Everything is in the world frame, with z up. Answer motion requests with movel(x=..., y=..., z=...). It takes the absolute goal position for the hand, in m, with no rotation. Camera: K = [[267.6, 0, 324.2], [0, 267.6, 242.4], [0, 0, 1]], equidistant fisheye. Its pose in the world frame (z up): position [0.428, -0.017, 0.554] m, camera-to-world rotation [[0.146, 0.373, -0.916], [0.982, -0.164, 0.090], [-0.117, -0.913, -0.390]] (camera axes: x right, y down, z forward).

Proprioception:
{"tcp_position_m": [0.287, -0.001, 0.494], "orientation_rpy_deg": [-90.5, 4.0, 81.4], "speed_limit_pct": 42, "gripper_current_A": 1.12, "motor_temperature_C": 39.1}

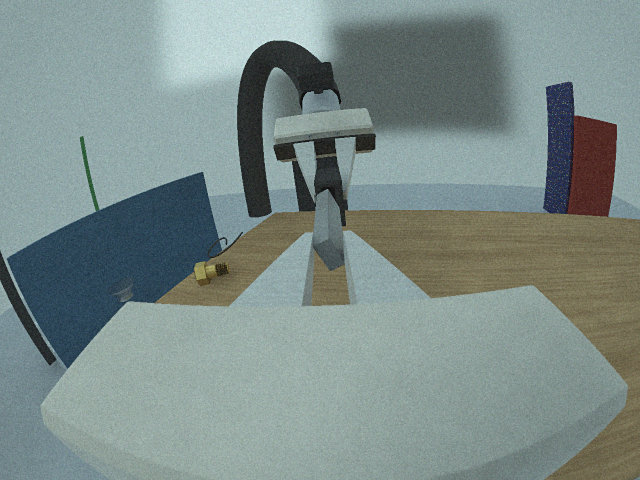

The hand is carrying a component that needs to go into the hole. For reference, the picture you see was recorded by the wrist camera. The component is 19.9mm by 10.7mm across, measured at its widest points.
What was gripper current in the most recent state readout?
1.12 A
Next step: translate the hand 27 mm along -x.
movel(x=0.260, y=-0.001, z=0.494)
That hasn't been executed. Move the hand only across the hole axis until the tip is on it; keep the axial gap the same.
movel(x=0.287, y=-0.001, z=0.487)
